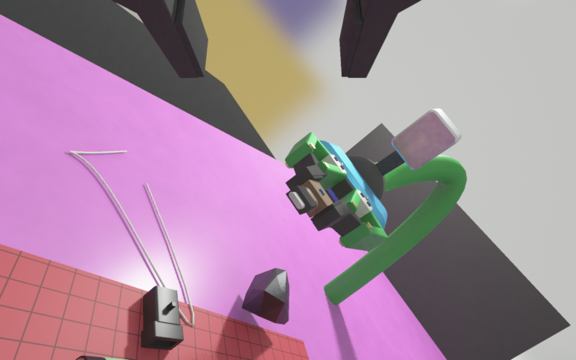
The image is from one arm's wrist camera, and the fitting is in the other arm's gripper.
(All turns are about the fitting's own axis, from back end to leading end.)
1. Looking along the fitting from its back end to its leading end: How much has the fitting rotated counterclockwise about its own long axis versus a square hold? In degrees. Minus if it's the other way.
0
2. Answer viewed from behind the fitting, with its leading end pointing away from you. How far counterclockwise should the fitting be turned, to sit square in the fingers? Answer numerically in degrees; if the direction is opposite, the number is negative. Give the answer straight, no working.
0
